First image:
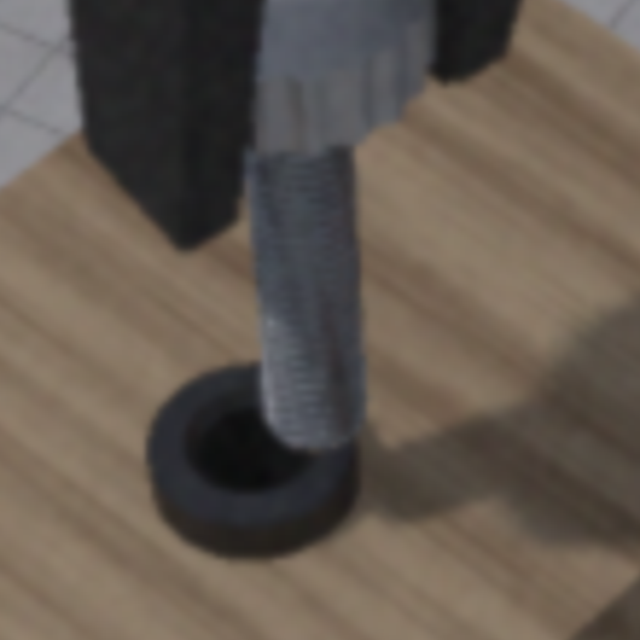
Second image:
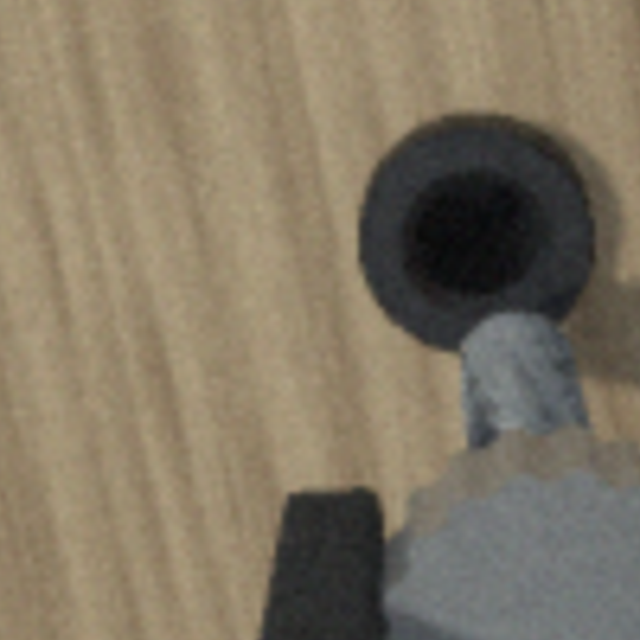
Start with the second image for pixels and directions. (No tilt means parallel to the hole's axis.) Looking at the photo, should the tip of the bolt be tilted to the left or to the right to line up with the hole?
To the right.
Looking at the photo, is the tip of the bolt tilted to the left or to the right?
To the left.
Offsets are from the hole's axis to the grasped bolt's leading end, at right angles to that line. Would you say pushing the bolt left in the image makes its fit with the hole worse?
No
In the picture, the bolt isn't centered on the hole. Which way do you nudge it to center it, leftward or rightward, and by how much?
Leftward, 2.2 mm
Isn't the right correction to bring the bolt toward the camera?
Yes
